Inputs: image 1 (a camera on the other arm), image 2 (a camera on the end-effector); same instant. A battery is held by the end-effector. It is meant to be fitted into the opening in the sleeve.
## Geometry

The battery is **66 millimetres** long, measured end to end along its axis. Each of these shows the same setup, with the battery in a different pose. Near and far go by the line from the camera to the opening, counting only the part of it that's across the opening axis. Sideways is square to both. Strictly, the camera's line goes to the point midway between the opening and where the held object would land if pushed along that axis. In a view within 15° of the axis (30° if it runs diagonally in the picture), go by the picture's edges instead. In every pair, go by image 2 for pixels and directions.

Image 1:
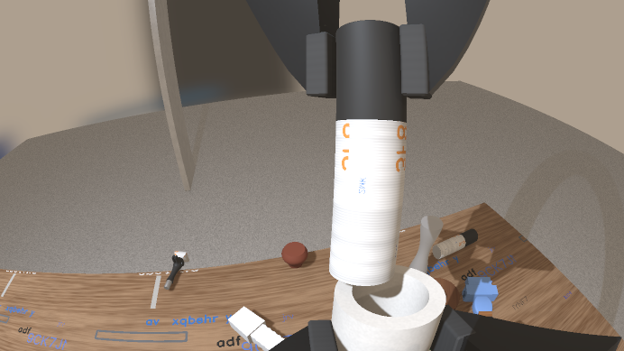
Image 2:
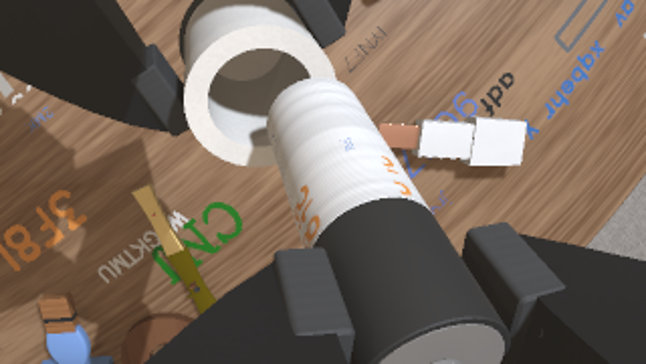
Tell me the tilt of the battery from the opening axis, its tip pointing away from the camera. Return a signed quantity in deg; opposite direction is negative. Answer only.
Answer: -5
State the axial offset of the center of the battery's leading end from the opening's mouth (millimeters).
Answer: 1.8 mm

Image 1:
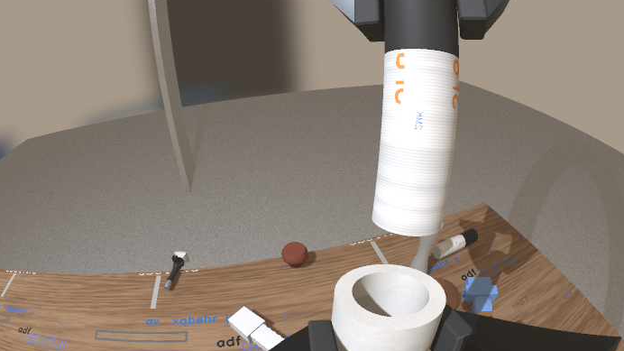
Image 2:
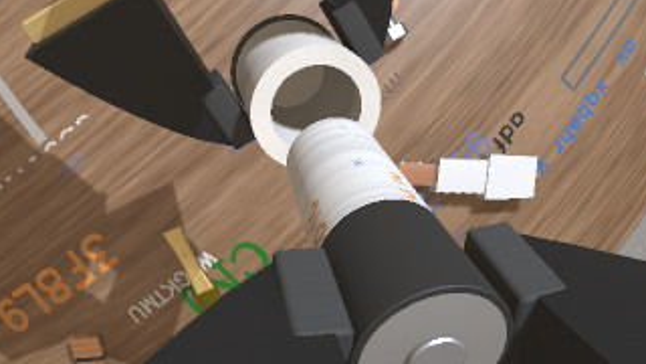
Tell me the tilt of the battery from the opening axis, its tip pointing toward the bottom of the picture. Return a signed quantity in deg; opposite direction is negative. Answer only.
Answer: 0
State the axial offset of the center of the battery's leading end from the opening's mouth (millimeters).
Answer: 17.7 mm
